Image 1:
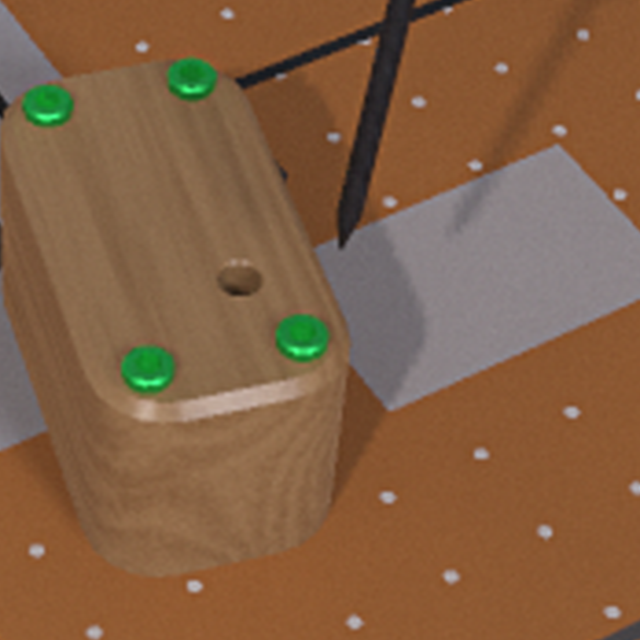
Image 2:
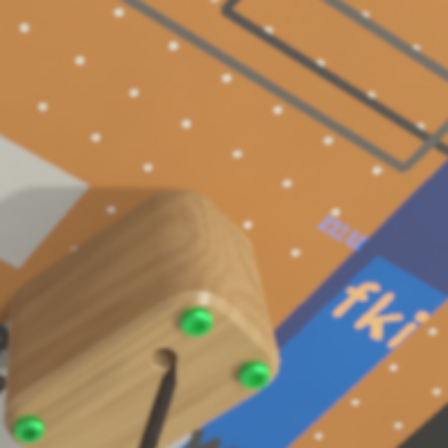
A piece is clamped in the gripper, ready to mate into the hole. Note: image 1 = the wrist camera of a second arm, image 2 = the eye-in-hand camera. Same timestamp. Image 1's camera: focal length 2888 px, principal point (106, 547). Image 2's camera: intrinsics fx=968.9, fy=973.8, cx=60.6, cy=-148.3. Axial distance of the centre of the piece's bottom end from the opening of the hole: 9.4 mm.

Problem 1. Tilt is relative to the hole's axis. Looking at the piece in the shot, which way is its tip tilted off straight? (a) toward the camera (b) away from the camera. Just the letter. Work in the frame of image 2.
b
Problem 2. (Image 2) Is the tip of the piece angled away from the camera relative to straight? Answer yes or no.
yes
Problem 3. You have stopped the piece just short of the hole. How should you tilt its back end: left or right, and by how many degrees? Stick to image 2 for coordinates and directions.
Right, 21°
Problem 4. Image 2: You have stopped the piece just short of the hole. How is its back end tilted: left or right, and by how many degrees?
Left, 21°
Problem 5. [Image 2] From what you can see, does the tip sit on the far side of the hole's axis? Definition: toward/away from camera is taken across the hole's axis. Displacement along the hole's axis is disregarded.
no
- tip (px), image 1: (340, 249)
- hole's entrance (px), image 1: (239, 278)
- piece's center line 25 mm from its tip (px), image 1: (400, 4)
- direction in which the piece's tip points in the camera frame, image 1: [-0.17, 0.82, 0.54]
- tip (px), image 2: (175, 361)
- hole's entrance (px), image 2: (163, 358)
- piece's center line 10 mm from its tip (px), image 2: (157, 416)
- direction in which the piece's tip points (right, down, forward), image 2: [0.36, -0.34, 0.87]
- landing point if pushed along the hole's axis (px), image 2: (169, 312)
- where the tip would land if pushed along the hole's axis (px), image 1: (332, 316)
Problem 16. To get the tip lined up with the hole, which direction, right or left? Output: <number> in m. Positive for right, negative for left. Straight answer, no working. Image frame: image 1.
-0.0094
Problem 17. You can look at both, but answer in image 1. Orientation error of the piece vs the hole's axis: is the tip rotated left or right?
left
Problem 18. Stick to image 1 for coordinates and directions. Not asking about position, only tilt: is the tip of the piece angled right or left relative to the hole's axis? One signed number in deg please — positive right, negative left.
-7
